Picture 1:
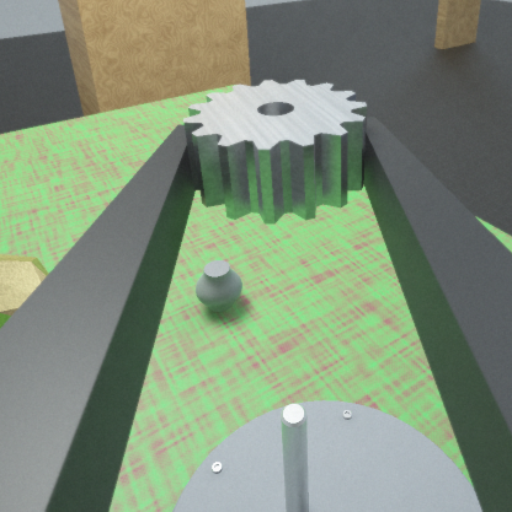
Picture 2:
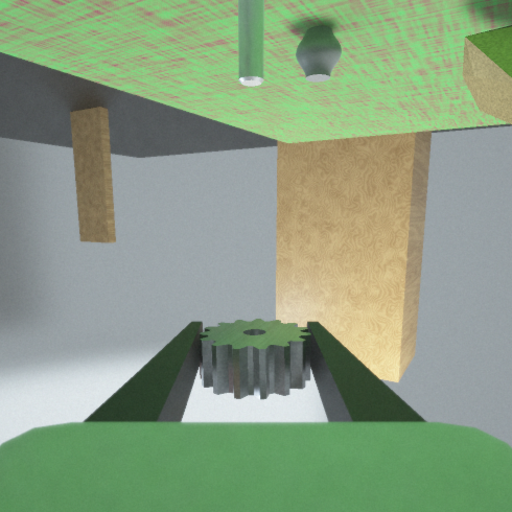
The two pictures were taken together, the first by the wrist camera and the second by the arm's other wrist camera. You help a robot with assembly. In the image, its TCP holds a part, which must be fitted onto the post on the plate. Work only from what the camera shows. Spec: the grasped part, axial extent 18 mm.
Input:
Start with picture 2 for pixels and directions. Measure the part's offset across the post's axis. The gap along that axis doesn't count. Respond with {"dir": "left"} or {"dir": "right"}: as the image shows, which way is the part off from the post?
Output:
{"dir": "right"}
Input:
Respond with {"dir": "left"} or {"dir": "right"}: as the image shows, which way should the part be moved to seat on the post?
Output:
{"dir": "left"}
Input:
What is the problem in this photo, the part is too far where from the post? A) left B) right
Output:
B
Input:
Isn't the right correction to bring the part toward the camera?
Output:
Yes
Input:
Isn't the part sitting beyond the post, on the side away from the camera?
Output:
Yes
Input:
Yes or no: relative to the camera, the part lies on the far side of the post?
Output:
Yes
